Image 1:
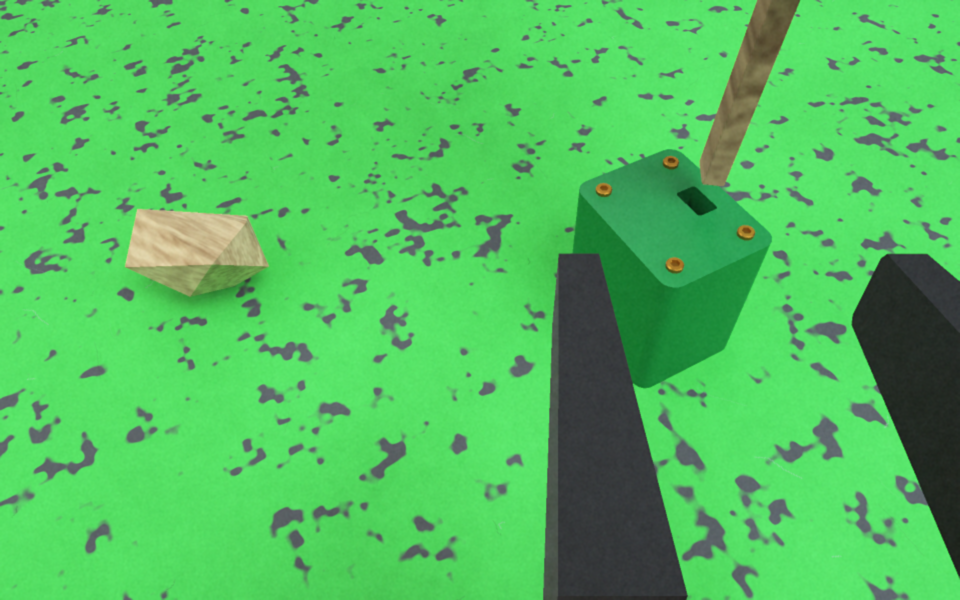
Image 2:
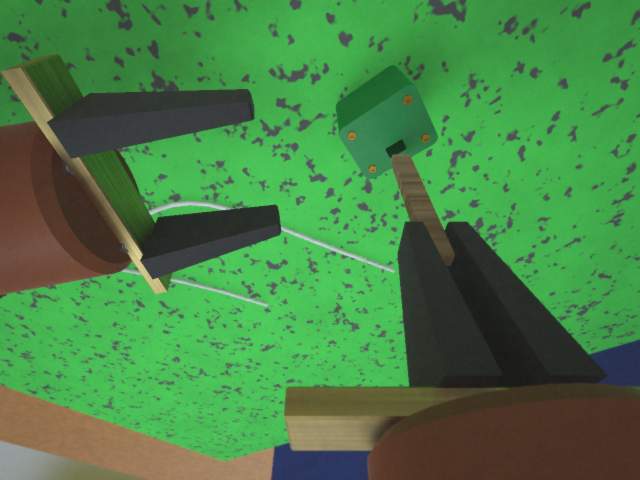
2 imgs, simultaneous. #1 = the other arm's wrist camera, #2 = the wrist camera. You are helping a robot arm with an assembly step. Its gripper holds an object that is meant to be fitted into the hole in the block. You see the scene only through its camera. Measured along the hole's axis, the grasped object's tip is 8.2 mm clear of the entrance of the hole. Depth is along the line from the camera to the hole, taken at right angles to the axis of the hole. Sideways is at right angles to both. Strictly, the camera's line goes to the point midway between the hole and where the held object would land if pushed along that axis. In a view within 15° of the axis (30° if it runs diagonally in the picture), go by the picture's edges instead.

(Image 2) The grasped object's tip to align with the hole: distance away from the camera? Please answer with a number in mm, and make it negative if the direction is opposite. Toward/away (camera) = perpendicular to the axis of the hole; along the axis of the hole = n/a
-1.9
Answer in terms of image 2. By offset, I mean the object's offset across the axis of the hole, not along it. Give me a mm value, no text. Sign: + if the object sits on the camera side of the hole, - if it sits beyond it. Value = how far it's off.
-1.9
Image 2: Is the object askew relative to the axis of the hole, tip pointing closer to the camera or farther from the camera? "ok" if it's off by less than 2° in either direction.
Closer
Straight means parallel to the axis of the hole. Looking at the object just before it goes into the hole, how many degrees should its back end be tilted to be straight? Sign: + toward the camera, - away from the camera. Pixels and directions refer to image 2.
+3°
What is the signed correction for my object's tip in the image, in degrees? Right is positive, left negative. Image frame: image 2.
-2°
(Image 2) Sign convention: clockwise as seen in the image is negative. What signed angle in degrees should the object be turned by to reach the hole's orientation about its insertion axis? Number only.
34
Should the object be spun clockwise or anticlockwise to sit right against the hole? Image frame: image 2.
anticlockwise
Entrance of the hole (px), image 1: (696,200)
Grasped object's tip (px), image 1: (711,174)
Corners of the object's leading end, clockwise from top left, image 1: (698,161), (720,163), (724,187), (701,185)
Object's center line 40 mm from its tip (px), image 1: (770,19)
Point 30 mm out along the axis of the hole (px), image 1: (726,99)
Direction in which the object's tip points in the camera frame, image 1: [-0.03, 0.62, 0.79]
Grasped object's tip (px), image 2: (400,159)
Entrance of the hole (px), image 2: (396,148)
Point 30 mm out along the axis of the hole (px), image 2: (409,177)
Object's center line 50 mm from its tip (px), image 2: (426,226)
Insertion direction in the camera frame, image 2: [0.00, -0.63, 0.78]
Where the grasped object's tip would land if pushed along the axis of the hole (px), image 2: (397,152)
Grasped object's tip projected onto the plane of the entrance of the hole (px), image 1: (703,198)
